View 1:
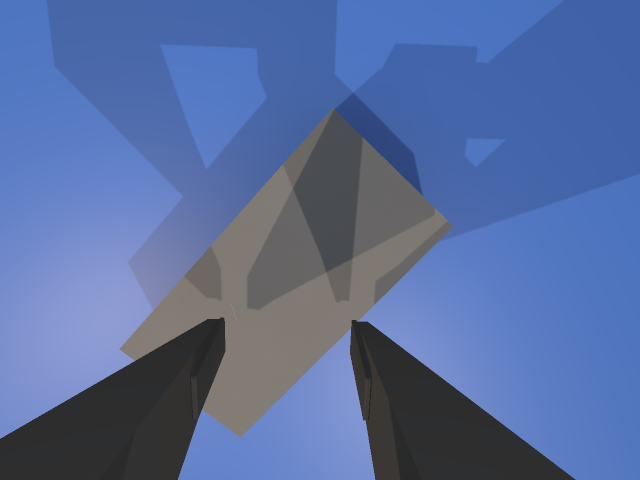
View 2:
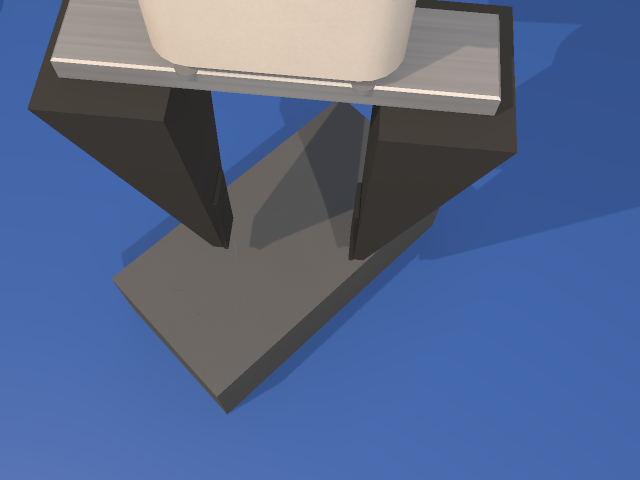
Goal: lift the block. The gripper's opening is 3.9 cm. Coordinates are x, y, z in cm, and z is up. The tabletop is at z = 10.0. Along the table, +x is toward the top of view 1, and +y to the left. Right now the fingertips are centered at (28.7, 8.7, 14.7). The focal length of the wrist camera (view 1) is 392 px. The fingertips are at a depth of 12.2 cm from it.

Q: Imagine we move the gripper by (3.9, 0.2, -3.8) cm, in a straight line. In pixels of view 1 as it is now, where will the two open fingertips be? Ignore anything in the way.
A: (234, 194) and (337, 197)

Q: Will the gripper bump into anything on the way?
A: Yes.

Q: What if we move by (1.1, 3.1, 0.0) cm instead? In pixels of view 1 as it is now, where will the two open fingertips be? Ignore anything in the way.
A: (120, 300) and (250, 303)

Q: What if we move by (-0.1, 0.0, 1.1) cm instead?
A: (217, 358) and (354, 359)
